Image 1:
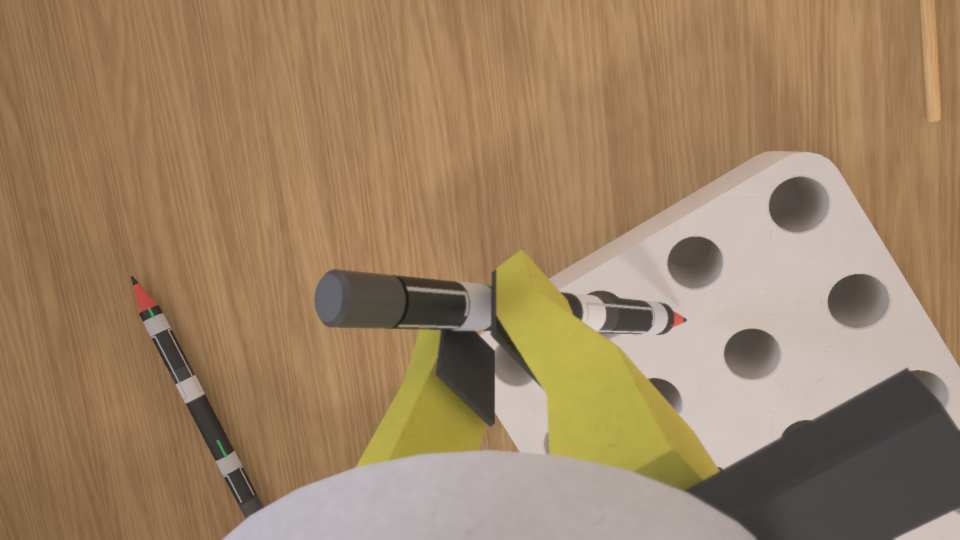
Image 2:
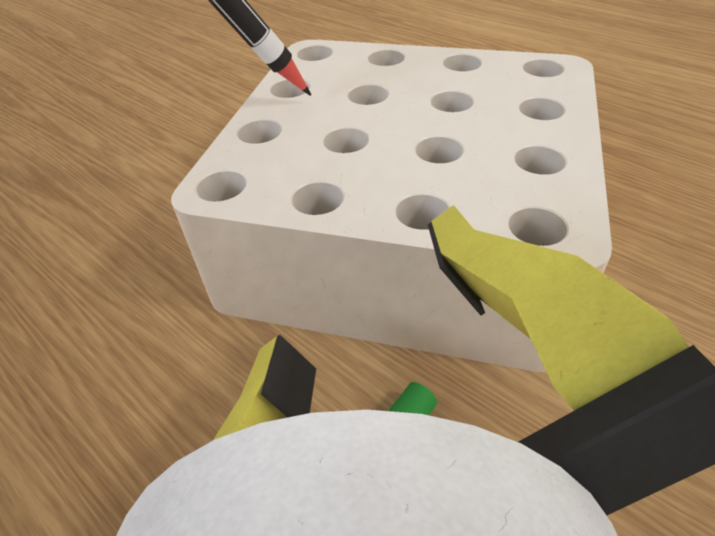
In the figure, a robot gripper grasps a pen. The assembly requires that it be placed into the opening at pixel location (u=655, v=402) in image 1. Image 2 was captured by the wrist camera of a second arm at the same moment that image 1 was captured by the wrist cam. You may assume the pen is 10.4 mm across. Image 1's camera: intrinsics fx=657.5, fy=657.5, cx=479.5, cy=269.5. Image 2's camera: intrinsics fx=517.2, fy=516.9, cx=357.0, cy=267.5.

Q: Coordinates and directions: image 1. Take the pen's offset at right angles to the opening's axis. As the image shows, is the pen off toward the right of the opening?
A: Yes
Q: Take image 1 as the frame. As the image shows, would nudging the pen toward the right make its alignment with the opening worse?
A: Yes
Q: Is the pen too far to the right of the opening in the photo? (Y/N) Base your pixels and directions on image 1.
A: Y
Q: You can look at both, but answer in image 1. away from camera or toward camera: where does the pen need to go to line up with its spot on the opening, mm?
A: away from camera, 30.4 mm
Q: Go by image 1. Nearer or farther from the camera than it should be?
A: nearer
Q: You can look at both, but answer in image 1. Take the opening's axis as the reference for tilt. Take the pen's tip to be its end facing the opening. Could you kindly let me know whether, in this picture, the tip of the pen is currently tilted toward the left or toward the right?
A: The tip is tilted toward the right.
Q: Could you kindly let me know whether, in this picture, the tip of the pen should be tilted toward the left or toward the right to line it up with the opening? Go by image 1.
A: The tip should be tilted toward the left.
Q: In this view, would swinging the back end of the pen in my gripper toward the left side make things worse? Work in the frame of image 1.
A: Yes
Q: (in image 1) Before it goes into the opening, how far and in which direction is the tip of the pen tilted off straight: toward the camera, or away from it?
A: 19° away from the camera
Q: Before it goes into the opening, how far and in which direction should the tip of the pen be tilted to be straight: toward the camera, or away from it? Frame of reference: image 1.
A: 19° toward the camera
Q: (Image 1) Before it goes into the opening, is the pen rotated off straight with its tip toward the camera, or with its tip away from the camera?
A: It's rotated with its tip away from the camera.
